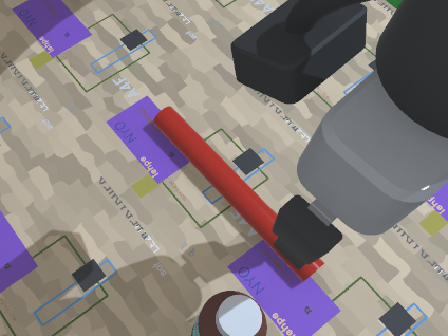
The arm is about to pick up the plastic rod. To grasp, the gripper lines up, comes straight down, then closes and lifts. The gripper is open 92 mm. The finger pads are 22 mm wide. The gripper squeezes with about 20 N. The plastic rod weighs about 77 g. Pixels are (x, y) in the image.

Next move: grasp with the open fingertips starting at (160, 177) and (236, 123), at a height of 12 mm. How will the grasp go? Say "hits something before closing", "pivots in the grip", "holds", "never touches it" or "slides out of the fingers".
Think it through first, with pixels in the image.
Way in: clear.
The fingers overlap it by 12 mm from their tips.
Width at the pads: 22 mm
Once gripped, the pads press on it head-on.
Weight: about 77 g
Center of mass: (232, 188), 48 mm horizontally from the middle of where it's gripped
The pads can hold that.
Answer: holds
